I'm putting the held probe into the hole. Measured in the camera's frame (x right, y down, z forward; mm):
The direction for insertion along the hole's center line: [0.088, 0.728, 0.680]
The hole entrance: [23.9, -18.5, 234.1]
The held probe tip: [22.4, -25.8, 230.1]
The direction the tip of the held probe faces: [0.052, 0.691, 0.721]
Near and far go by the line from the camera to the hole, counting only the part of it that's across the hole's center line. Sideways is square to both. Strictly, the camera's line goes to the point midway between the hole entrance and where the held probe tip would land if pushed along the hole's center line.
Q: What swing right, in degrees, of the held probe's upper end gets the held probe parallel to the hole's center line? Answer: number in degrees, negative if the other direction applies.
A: -2
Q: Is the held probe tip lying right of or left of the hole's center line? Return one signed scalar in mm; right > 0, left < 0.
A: -0.9
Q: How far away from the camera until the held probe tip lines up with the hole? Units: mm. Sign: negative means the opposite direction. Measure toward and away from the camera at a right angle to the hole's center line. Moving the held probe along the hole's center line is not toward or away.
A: -2.0
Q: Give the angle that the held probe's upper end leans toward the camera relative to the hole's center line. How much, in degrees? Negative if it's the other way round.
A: +3
